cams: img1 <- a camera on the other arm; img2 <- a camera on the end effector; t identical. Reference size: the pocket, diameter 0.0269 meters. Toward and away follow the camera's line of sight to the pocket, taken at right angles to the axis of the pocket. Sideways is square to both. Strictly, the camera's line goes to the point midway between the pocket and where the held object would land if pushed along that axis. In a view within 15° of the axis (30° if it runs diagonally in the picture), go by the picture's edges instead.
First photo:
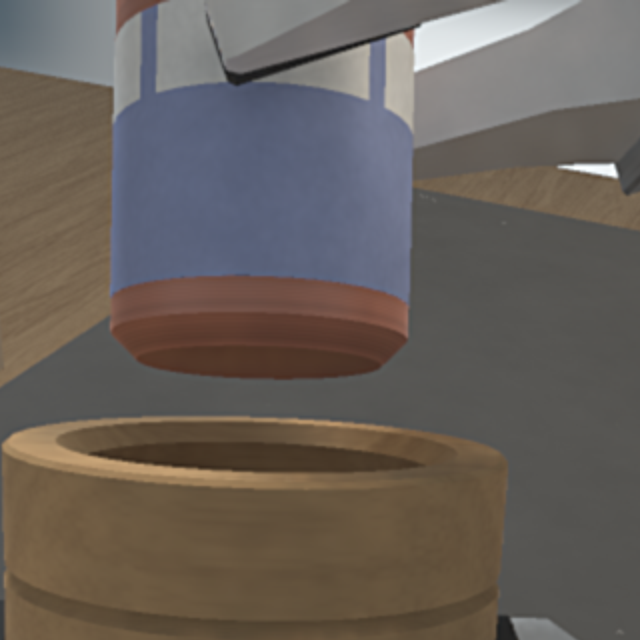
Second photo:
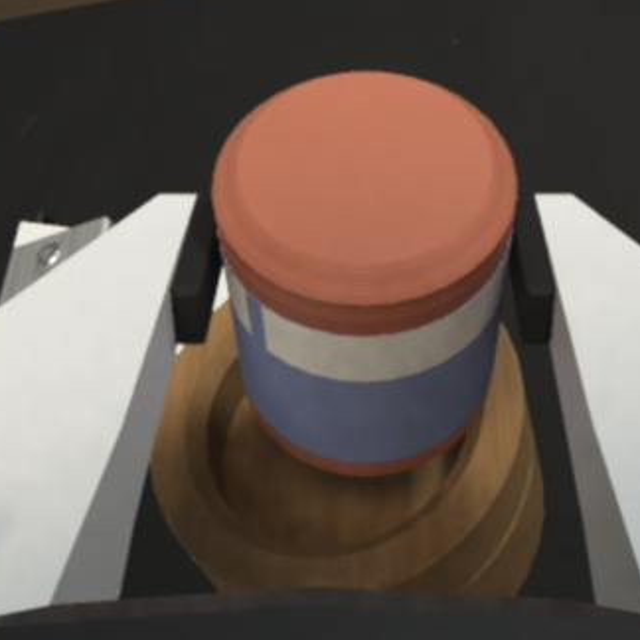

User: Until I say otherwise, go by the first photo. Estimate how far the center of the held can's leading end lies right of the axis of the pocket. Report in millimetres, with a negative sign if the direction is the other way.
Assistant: -0.1

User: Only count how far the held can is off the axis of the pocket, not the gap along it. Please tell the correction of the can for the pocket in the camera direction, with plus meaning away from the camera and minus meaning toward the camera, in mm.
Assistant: -4.7 mm

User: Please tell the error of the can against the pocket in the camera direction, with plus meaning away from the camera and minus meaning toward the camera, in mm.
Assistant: +4.7 mm

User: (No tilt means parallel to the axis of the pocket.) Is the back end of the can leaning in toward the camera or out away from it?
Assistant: away

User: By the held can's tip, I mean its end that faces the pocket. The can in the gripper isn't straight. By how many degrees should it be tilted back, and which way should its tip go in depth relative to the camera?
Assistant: 11°, tip away from the camera
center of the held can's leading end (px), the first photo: (259, 364)
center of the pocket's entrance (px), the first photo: (258, 442)
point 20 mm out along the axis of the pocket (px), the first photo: (266, 168)
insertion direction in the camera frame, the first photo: [-0.04, 0.98, 0.21]
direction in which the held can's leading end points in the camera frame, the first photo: [-0.02, 1.00, 0.02]
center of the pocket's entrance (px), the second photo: (332, 405)
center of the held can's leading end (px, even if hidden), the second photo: (368, 369)
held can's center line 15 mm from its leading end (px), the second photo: (366, 276)
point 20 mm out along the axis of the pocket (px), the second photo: (281, 292)
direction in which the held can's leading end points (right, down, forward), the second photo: [-0.02, 0.70, 0.72]
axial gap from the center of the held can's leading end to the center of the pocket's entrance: 5.6 mm
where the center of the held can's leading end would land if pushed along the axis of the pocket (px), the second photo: (379, 398)
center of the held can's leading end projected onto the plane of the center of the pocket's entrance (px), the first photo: (257, 435)
